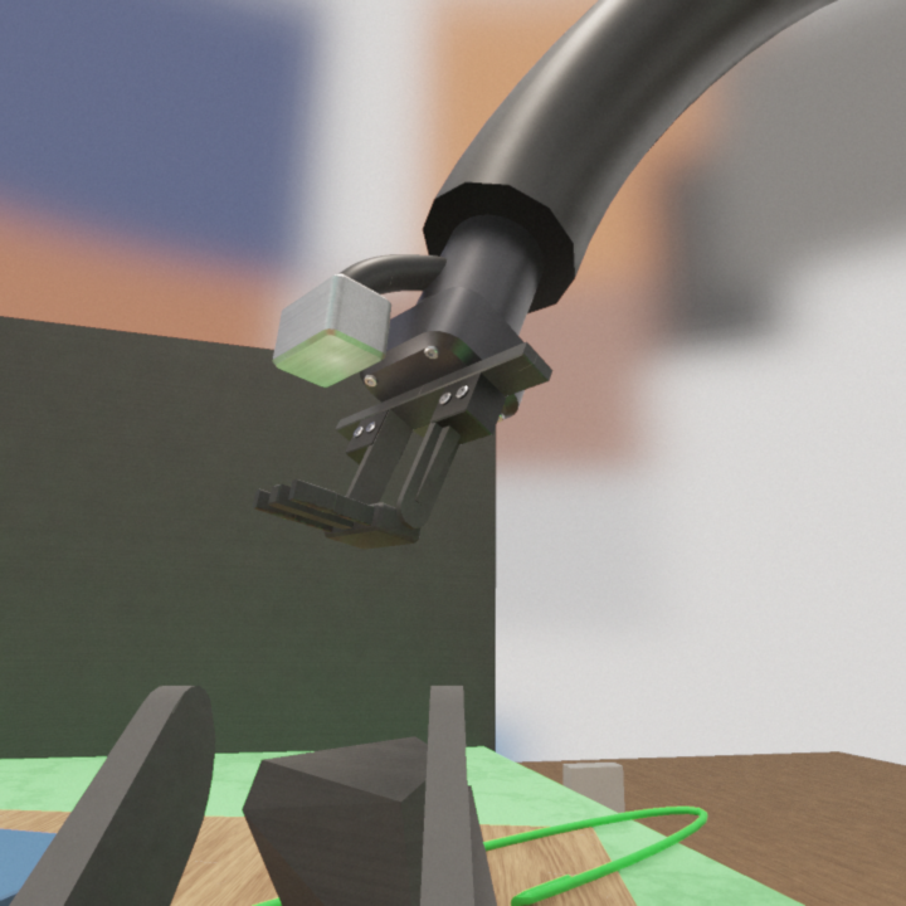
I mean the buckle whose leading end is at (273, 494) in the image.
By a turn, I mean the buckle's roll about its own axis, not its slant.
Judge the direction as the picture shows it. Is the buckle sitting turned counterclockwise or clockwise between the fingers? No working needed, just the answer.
clockwise
